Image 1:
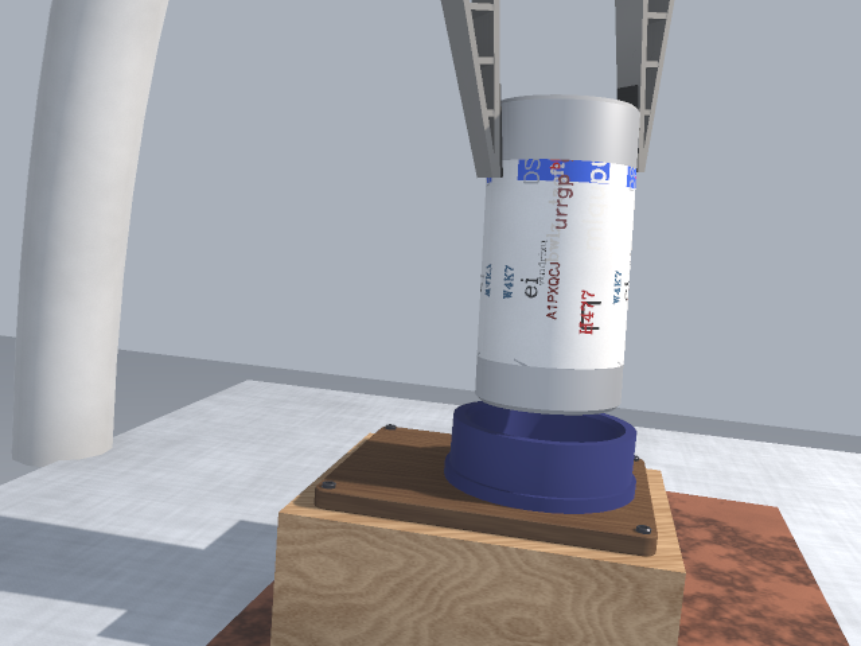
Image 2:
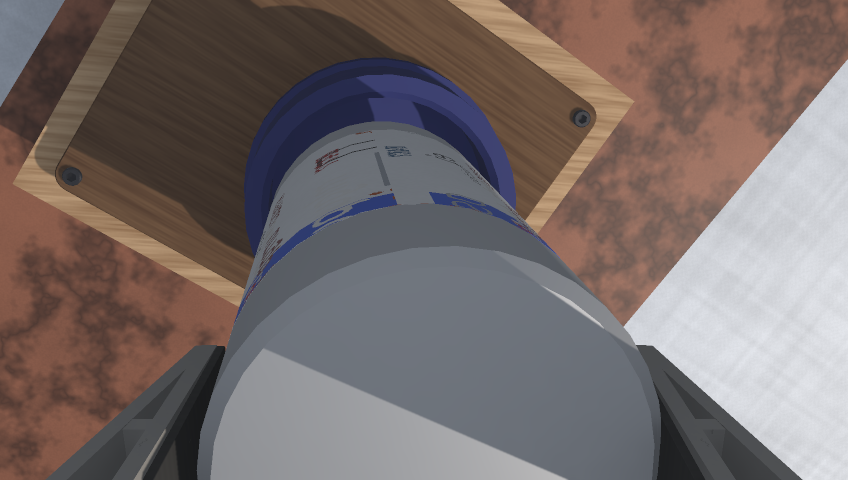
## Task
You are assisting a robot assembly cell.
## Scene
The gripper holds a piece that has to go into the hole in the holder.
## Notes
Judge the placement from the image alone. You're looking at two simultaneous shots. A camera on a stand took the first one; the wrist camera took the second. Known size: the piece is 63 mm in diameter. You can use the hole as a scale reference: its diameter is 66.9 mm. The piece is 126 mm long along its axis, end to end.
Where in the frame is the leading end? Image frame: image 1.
(546,401)
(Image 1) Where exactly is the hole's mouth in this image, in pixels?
(544,420)
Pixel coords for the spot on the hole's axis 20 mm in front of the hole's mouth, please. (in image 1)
(548,375)
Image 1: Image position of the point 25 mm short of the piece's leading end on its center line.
(550,344)
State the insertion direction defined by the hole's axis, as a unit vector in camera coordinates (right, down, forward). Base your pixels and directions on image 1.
[-0.08, 0.99, 0.12]
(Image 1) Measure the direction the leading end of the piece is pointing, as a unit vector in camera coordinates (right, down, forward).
[-0.05, 1.00, 0.08]
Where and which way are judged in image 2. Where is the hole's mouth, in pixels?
(383,212)
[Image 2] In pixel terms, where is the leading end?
(381,230)
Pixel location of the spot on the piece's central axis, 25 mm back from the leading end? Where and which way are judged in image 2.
(387,256)
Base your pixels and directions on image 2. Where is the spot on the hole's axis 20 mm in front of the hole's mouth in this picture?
(388,233)
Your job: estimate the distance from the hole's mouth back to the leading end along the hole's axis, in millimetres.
9
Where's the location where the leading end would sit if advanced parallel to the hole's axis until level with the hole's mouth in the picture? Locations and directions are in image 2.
(378,221)
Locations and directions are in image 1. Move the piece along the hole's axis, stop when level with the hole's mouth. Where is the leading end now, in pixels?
(544,422)
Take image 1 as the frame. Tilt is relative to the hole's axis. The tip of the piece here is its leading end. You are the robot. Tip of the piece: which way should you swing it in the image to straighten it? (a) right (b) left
b
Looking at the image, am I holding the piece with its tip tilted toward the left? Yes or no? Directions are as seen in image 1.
No
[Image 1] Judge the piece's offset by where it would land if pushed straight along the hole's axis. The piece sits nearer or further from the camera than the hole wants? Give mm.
Nearer, 3 mm.
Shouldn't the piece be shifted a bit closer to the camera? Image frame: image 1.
No
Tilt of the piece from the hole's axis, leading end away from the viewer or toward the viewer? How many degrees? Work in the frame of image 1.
2 deg toward
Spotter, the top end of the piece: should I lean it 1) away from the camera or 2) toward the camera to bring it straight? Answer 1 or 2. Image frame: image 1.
2
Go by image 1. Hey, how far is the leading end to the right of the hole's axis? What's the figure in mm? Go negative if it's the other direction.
0
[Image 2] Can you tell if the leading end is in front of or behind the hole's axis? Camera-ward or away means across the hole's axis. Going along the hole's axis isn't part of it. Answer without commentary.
Behind
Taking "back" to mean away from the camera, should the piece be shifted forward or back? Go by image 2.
forward
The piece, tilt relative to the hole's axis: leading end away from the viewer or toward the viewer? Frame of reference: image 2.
Away
